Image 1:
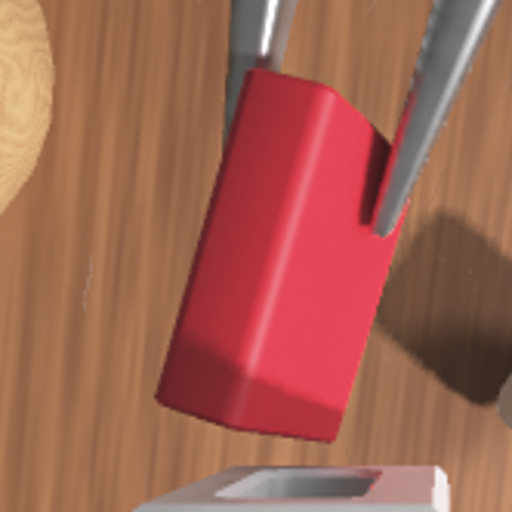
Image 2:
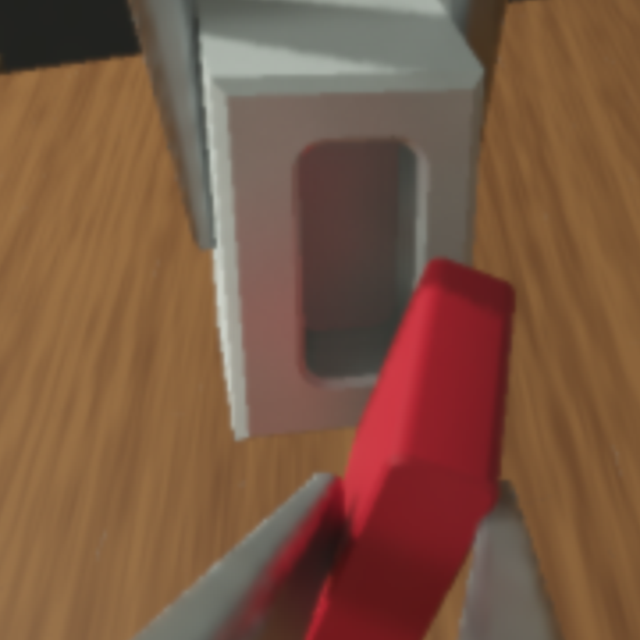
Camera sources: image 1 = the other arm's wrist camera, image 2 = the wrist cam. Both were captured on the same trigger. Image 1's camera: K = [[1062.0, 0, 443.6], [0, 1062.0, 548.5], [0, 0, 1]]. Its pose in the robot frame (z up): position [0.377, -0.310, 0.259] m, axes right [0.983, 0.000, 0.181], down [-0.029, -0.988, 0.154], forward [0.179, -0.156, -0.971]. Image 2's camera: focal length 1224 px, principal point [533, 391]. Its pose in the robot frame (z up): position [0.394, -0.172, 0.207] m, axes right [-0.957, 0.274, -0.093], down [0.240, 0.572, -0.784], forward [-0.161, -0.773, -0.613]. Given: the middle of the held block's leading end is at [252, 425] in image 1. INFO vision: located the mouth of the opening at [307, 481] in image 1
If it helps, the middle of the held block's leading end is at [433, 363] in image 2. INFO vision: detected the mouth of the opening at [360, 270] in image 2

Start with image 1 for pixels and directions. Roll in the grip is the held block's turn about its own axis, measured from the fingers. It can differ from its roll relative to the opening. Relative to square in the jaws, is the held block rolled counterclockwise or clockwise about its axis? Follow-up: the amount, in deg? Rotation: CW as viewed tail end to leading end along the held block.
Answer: 21.9° clockwise
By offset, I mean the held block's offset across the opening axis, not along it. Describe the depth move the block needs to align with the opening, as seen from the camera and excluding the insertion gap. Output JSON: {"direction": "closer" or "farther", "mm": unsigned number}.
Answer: {"direction": "closer", "mm": 13.6}
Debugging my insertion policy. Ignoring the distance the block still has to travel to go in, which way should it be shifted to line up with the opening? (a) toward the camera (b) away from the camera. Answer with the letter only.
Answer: a
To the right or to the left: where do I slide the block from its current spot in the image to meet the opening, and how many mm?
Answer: To the right, 7.5 mm
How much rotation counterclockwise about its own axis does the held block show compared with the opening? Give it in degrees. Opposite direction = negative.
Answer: -17.9
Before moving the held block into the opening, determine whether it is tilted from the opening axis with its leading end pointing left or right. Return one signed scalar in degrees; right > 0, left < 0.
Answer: -17.8
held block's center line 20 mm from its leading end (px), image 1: [291, 290]
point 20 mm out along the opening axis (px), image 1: [304, 329]
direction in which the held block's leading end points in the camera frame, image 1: [-0.31, 0.94, 0.13]
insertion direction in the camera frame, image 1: [0.00, 0.99, 0.16]
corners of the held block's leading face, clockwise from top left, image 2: [434, 255], [515, 286], [432, 458], [358, 433]
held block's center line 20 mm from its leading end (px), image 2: [418, 449]
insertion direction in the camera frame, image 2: [-0.27, -0.57, 0.77]
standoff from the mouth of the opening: 7.0 mm
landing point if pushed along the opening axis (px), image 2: [423, 337]
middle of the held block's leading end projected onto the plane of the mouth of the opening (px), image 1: [253, 473]
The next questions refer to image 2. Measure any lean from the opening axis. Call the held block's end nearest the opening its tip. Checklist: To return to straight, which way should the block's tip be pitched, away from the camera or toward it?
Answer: The tip should be pitched 4.6° toward the camera.
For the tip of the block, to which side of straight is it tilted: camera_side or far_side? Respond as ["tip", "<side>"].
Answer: ["tip", "far_side"]
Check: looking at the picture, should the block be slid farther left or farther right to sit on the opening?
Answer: Farther left
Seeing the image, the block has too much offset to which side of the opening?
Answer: The right
